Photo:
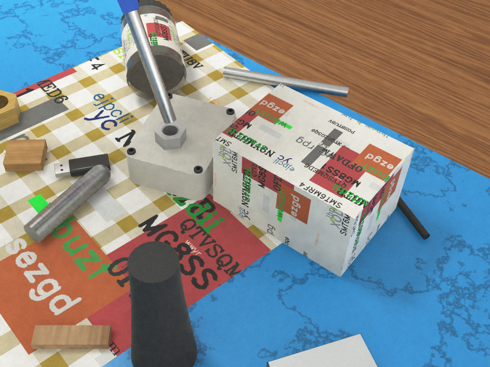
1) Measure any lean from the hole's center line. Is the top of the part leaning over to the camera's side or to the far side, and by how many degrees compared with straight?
To the far side, 16.7 degrees.

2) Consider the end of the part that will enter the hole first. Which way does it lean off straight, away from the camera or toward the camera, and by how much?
Toward the camera, 16.7°

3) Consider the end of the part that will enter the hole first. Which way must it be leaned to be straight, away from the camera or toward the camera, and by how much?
Away from the camera, 16.7°

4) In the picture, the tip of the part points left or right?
right
